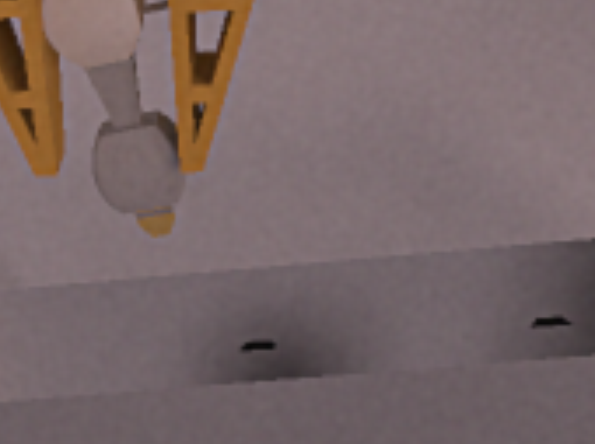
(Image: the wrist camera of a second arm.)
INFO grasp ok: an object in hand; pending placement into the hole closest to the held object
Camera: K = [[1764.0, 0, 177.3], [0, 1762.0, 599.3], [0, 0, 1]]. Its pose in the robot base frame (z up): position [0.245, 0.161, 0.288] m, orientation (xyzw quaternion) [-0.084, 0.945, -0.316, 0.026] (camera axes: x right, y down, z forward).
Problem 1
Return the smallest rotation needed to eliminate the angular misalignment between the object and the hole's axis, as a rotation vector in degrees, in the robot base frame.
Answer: [-12, -9, 2]
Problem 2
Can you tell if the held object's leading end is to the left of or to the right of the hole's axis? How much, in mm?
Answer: Left, 10.8 mm
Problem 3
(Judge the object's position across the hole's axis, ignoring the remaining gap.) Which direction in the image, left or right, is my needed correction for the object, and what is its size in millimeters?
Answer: Right, 10.8 mm
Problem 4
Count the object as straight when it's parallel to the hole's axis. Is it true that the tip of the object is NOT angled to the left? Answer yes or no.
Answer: yes
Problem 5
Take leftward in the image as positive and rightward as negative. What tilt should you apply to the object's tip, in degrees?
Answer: 5°
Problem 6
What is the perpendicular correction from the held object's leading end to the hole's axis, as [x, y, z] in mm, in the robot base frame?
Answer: [-11.3, 0.3, 1.7]
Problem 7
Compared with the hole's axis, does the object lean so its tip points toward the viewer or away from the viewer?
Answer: Toward
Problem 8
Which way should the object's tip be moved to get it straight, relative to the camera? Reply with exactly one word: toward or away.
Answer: away
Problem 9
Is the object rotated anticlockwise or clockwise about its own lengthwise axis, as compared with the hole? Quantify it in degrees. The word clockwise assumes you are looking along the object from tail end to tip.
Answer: Hard to tell from this view: somewhere between 20° clockwise and 12° anticlockwise. I'd look again from closer, or from another side.
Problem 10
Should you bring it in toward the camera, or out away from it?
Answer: In toward the camera
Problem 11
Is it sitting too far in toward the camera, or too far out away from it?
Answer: Too far out away from it
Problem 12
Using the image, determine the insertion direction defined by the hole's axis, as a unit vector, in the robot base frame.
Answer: [-0.15, -0.02, -0.99]
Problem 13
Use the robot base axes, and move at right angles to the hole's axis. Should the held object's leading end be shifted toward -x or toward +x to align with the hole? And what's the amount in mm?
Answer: -x, 11.3 mm
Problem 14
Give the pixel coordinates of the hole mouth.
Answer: (258, 345)
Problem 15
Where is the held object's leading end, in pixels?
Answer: (162, 234)
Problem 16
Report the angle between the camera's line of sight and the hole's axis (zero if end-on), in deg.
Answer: 46°
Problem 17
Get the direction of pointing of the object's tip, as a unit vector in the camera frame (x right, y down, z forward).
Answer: [0.26, 0.75, 0.61]
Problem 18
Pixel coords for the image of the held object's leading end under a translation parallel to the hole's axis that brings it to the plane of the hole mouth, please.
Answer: (183, 342)
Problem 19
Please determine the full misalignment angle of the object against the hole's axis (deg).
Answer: 15°
